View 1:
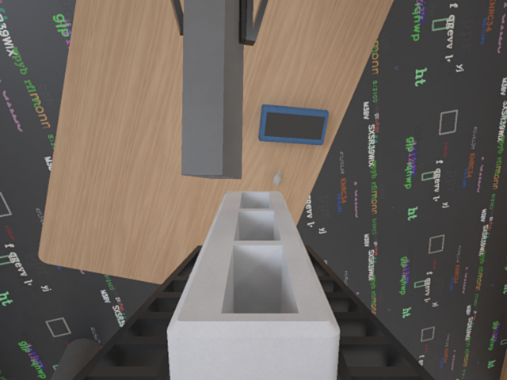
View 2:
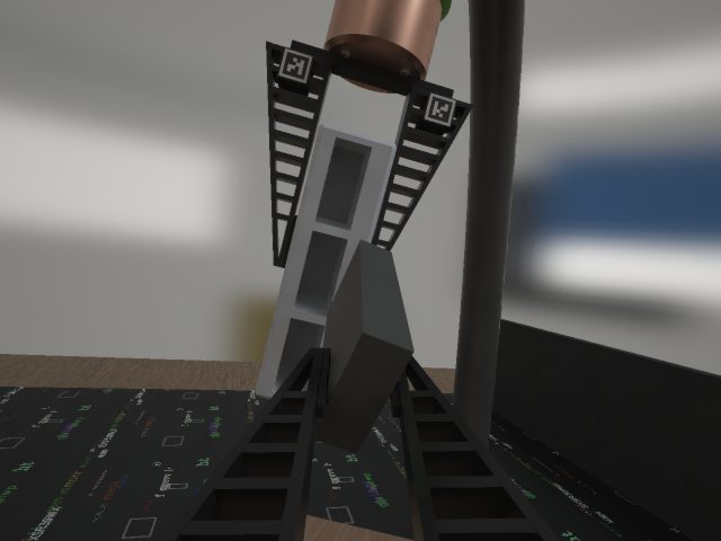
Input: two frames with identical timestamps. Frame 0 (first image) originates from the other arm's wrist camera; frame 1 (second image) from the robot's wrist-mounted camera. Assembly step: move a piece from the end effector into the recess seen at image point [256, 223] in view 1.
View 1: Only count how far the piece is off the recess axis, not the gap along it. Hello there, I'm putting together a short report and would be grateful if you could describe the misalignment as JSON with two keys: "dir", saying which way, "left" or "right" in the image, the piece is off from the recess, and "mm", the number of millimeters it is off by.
{"dir": "left", "mm": 18.6}
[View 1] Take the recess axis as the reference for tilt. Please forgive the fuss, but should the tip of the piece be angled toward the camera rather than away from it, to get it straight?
No
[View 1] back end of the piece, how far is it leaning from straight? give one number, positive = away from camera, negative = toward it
+11°
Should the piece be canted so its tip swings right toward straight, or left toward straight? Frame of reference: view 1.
Right
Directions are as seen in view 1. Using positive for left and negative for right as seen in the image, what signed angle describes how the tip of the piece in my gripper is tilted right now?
2°
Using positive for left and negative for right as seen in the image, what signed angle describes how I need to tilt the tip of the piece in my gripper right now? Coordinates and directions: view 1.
-2°
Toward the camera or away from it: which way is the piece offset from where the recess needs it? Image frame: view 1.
Toward
